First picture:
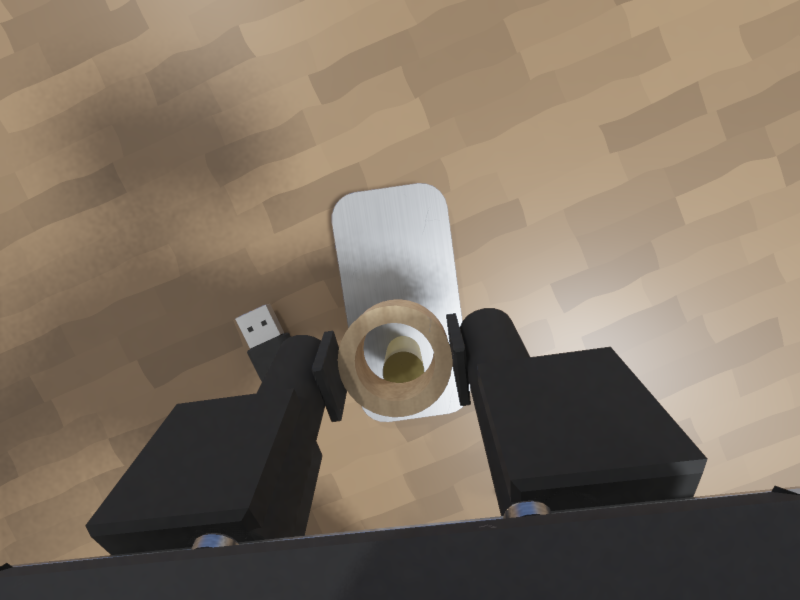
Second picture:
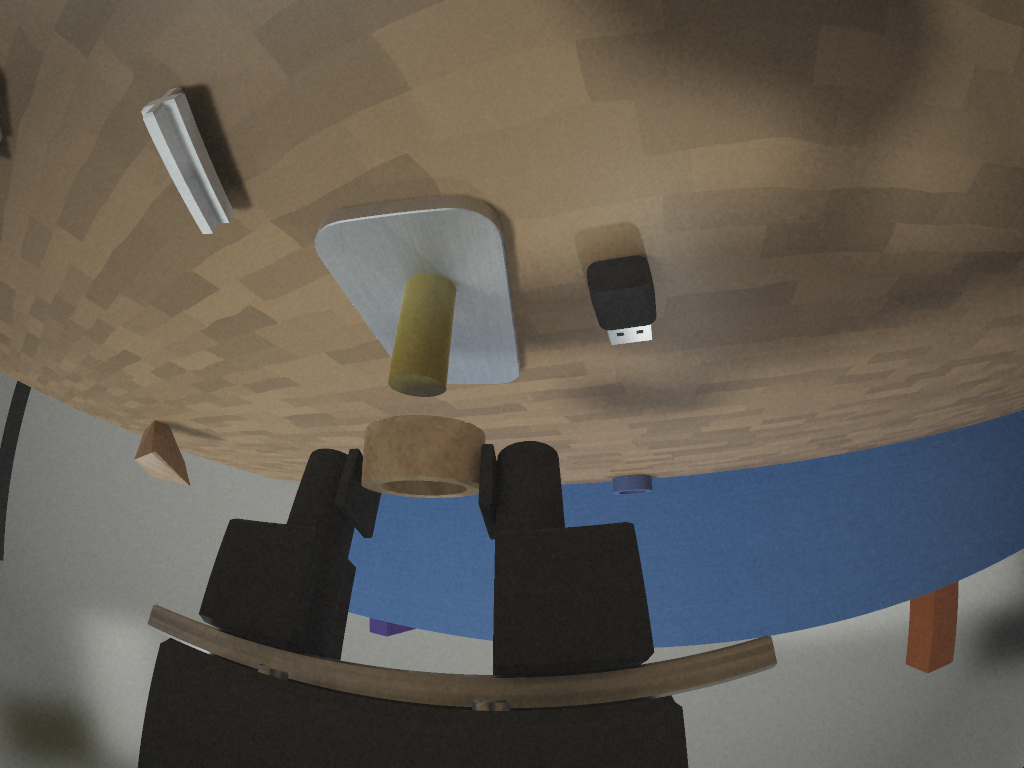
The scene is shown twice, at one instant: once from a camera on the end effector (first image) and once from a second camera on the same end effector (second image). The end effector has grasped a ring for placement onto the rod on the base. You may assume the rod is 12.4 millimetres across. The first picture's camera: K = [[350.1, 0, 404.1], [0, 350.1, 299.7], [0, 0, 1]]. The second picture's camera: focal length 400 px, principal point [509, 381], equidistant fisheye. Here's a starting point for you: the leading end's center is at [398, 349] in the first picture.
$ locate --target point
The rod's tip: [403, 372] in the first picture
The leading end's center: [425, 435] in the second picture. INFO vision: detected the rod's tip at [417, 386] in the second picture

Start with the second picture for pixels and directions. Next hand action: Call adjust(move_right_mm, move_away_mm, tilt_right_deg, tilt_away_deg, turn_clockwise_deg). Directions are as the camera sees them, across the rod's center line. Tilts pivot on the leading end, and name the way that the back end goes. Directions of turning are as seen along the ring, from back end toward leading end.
adjust(-2.8, -8.3, -3, 3, 0)
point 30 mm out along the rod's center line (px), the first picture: [403, 414]
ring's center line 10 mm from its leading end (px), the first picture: [395, 360]
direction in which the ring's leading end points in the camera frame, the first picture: [0.06, -0.12, 0.99]
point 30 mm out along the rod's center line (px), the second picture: [403, 533]
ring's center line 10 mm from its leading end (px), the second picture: [423, 479]
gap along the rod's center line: 8.1 mm
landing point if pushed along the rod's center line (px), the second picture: [428, 400]
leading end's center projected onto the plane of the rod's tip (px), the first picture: [398, 343]
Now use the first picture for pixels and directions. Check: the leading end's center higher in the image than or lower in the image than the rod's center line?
higher
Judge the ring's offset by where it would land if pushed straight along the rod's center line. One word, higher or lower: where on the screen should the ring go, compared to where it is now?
lower
